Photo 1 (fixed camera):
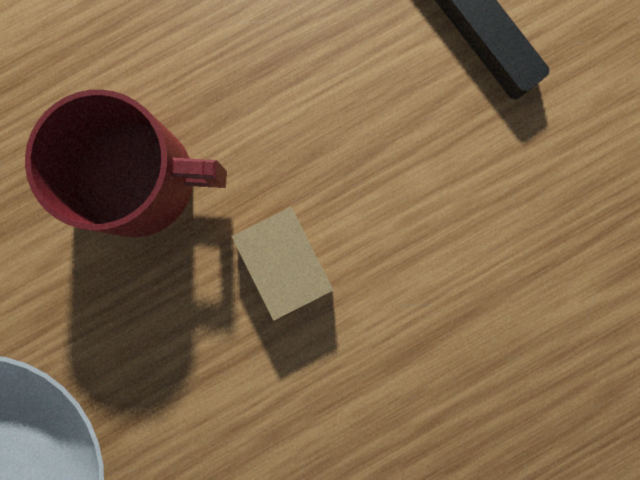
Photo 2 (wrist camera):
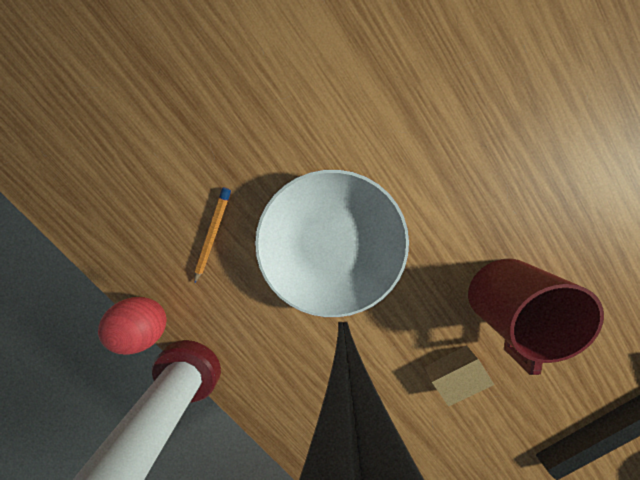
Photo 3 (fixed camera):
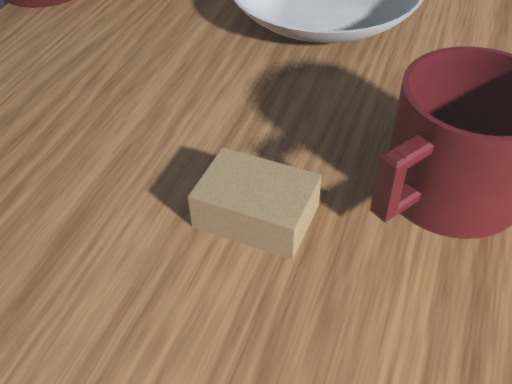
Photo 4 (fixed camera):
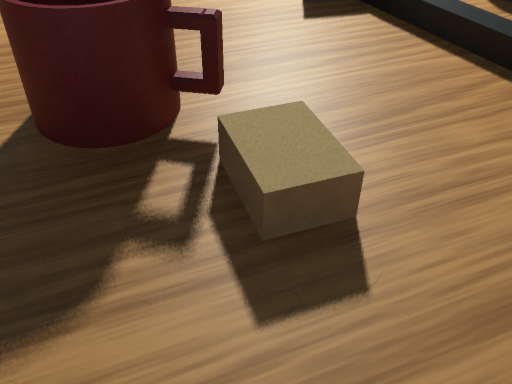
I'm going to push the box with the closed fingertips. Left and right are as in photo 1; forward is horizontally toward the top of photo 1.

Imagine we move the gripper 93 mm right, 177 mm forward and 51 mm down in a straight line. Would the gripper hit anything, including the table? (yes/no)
no
